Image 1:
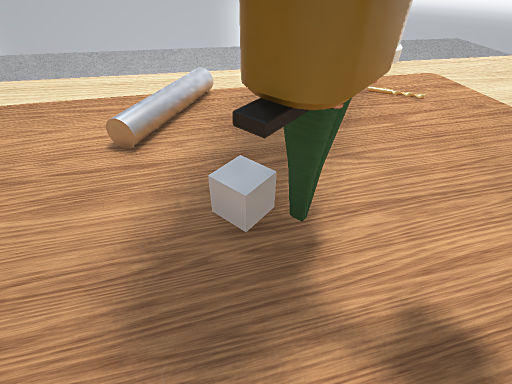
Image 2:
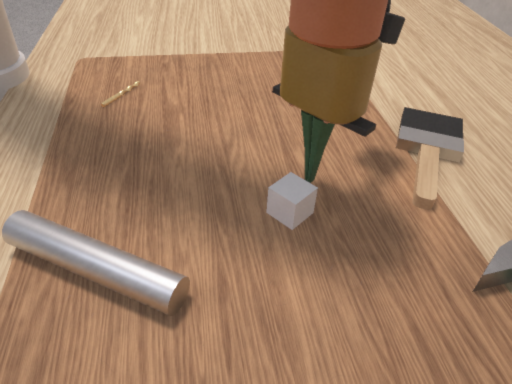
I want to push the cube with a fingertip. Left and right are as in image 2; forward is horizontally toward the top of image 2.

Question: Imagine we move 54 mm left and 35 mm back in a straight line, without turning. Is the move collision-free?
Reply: No.
